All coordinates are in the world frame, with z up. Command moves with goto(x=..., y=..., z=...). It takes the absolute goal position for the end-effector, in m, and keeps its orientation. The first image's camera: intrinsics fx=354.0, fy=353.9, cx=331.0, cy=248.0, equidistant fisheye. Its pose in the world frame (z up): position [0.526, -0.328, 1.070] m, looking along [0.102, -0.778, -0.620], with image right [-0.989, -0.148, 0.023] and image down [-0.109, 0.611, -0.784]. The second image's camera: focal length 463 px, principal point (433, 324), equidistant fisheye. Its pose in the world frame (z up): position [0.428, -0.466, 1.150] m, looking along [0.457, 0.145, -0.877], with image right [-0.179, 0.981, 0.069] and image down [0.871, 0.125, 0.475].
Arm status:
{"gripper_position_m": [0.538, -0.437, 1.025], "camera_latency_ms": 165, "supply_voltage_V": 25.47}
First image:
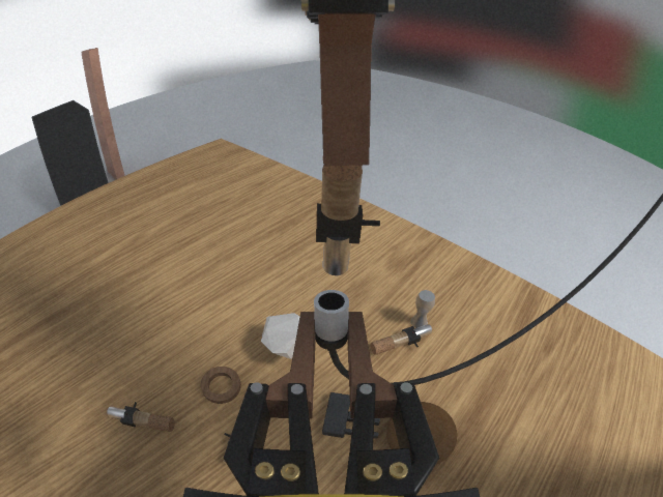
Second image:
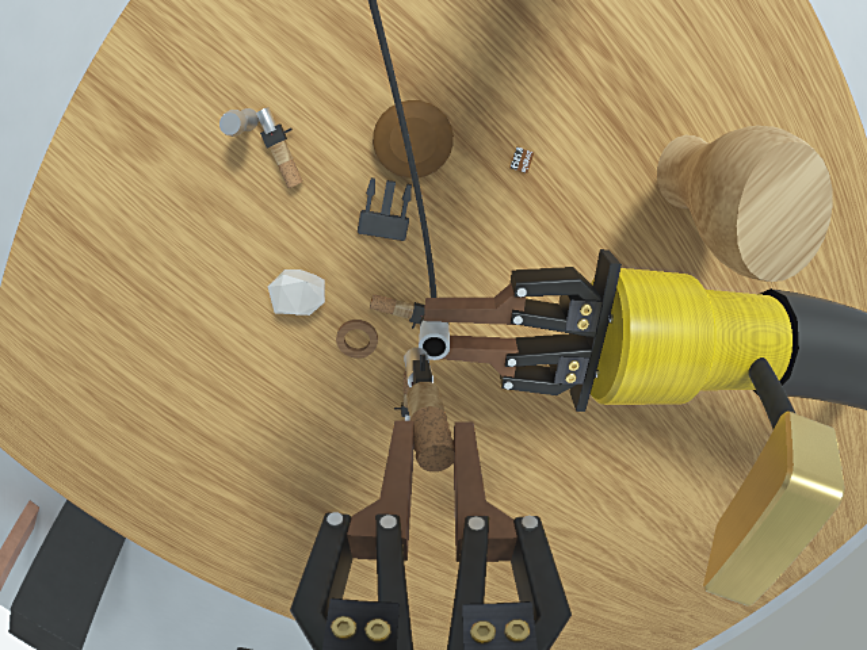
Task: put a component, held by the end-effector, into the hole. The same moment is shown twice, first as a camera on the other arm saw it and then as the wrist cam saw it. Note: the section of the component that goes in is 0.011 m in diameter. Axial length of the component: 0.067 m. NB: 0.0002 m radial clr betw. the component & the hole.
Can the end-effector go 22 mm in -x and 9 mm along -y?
goto(x=0.516, y=-0.446, z=1.025)
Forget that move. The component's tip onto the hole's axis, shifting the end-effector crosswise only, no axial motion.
goto(x=0.539, y=-0.429, z=1.026)
